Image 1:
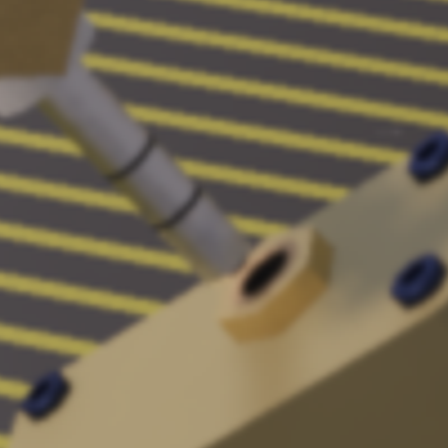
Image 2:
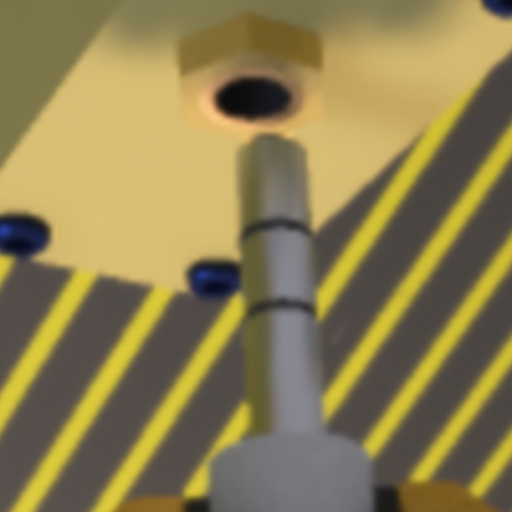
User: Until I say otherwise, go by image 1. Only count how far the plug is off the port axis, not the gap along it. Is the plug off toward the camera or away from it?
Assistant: toward
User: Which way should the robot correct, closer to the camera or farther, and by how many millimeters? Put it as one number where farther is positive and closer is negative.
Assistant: +1.5 mm
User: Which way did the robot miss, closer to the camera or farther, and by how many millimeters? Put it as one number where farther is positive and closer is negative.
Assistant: -1.5 mm
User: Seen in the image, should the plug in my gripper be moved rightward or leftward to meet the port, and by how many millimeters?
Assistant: Rightward, 2.0 mm
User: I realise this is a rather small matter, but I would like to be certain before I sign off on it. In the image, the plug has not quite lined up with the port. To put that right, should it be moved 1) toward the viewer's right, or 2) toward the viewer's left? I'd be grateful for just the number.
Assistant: 1
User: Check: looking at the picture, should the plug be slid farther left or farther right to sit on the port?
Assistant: Farther right
